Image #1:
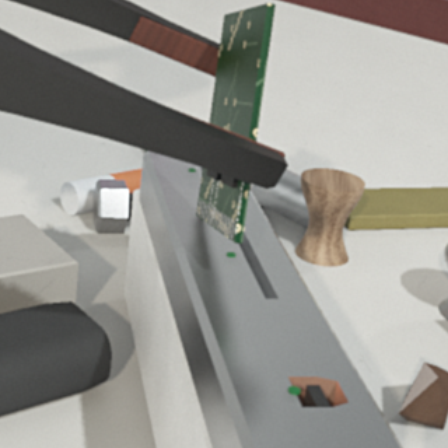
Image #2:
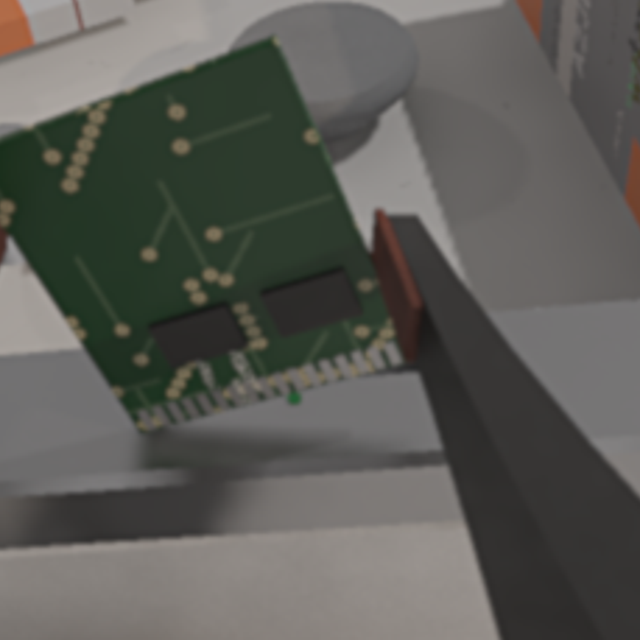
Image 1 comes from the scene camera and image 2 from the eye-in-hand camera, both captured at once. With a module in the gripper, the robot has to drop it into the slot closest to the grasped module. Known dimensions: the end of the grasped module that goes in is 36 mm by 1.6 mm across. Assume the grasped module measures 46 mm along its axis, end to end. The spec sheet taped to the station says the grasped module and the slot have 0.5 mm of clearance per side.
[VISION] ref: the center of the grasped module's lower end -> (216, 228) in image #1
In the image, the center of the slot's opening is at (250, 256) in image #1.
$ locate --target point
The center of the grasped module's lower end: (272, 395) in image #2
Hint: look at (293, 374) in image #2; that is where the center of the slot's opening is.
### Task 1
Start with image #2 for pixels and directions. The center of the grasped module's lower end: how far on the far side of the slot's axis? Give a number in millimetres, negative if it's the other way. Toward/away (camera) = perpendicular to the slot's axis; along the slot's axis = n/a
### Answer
-7.0
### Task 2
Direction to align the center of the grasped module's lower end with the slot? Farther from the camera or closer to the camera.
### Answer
Farther
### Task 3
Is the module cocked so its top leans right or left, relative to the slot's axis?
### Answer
Left
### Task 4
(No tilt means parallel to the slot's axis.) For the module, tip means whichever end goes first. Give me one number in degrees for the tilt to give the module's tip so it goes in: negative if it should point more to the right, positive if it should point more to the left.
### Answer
+15°
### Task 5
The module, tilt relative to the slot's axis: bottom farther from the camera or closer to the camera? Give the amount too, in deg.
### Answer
6° closer
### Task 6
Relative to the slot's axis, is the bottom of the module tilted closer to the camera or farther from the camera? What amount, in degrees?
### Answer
6° closer
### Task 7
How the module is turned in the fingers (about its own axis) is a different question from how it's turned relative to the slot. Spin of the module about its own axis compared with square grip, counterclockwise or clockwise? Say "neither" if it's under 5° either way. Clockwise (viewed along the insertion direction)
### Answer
neither
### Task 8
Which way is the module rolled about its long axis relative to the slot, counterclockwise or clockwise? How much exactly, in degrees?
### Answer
0°
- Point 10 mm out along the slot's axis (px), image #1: (256, 211)
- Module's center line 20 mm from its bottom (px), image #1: (230, 132)
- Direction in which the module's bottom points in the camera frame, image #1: [-0.14, 0.99, 0.01]
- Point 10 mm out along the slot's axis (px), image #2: (285, 322)
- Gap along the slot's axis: 4.8 mm
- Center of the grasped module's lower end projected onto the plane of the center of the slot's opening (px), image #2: (276, 419)
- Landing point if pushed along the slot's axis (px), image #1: (214, 250)
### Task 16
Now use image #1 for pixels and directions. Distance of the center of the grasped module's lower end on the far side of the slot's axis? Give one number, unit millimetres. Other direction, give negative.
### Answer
+0.5
